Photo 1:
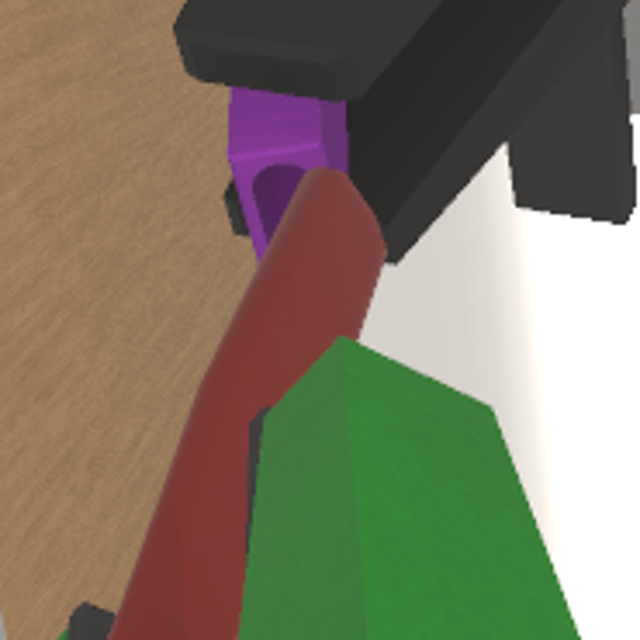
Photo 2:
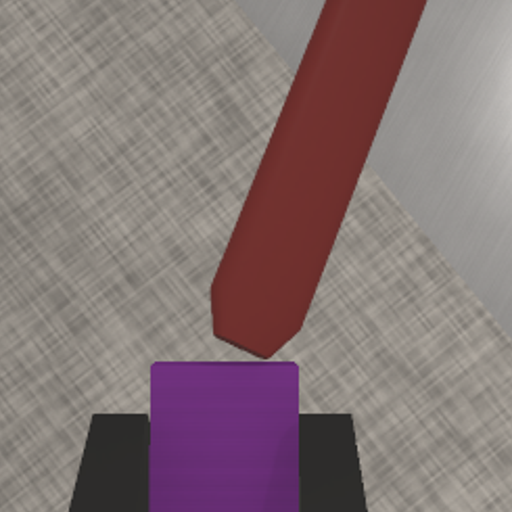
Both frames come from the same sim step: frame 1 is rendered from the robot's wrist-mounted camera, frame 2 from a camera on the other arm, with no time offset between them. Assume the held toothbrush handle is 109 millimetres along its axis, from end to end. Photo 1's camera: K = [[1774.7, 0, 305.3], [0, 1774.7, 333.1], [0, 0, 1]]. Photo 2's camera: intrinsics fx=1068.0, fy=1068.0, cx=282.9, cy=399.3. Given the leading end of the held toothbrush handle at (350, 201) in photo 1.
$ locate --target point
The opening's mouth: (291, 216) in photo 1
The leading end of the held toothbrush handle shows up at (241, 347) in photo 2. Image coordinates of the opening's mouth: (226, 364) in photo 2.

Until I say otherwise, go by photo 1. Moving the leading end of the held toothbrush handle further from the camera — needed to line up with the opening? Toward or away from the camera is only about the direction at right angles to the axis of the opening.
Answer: Yes
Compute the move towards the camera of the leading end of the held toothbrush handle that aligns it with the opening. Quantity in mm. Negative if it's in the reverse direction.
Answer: -2.6
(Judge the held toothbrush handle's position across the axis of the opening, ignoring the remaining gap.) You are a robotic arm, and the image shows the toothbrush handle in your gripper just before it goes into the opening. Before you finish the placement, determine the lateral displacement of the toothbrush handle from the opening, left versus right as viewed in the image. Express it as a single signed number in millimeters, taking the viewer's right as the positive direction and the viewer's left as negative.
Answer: +5.1 mm
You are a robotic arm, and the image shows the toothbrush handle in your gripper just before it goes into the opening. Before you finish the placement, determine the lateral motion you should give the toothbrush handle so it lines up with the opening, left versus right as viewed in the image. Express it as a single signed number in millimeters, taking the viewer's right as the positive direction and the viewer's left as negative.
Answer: -5.1 mm
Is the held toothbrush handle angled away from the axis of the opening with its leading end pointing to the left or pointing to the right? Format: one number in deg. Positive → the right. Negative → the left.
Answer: 10
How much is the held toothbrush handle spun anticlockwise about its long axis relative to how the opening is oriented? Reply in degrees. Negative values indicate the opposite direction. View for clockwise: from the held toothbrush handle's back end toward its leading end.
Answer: 25
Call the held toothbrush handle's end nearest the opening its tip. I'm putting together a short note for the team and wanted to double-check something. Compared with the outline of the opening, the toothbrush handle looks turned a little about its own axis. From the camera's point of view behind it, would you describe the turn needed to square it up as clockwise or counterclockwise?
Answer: Clockwise
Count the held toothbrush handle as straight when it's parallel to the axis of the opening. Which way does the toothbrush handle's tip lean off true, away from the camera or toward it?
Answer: Away
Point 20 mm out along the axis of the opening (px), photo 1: (291, 385)
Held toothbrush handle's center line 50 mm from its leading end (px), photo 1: (226, 504)
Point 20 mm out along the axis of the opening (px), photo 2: (227, 171)
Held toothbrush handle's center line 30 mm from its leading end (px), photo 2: (347, 77)
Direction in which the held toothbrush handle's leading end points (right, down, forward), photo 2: [-0.35, 0.92, -0.16]
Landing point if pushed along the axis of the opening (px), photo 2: (241, 360)
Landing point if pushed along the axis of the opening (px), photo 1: (350, 192)
